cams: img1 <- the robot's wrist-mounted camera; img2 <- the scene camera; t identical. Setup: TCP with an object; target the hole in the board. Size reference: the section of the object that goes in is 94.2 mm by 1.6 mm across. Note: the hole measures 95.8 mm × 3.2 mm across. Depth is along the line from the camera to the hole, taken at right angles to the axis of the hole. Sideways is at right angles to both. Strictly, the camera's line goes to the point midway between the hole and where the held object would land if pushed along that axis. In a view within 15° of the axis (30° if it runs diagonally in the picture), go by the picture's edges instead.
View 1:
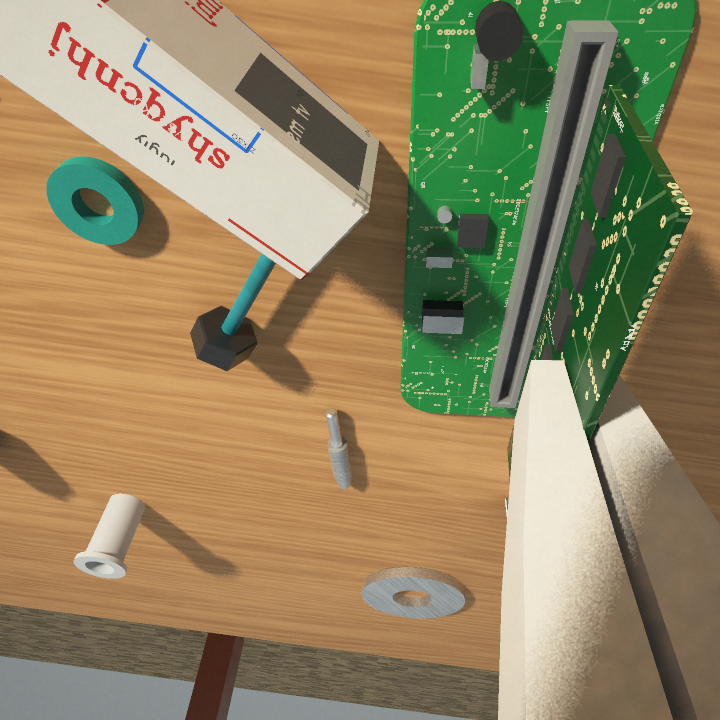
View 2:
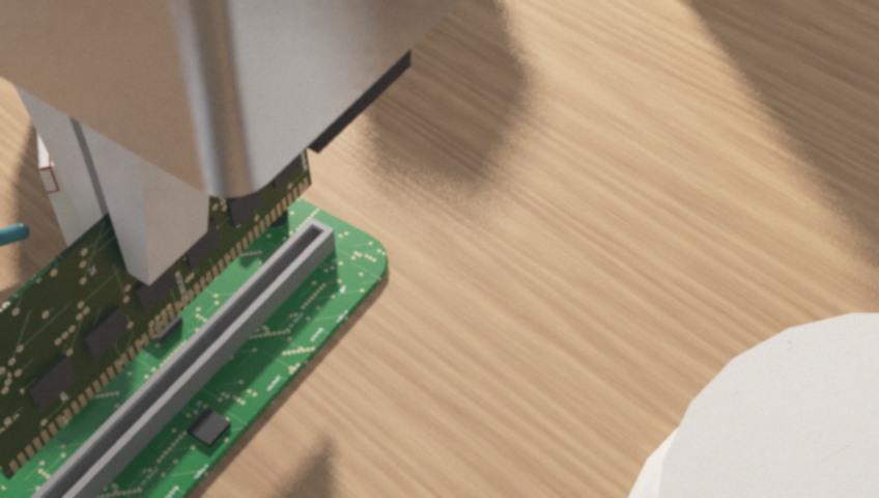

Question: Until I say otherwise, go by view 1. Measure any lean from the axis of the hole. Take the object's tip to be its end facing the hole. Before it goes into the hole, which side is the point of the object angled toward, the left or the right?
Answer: It's angled toward the right.
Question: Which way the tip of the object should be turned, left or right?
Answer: It should be turned to the left.
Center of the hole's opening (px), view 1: (536, 271)
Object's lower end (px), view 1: (547, 318)
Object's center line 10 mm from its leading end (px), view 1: (552, 350)
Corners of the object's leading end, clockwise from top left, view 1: (604, 100), (614, 100), (514, 442), (508, 442)
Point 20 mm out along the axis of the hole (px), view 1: (549, 328)
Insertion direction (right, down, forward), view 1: [0.09, -0.71, 0.70]
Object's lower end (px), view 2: (173, 315)
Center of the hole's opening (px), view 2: (186, 360)
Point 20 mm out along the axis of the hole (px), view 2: (171, 307)
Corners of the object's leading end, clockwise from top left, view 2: (12, 467), (300, 188), (306, 191), (18, 471)
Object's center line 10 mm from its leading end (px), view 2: (164, 286)
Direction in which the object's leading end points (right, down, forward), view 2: [0.02, 0.66, 0.75]
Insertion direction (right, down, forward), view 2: [-0.01, 0.64, 0.77]
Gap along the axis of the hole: 16.8 mm
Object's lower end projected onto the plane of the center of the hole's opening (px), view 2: (186, 360)
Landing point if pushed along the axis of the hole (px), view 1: (536, 271)
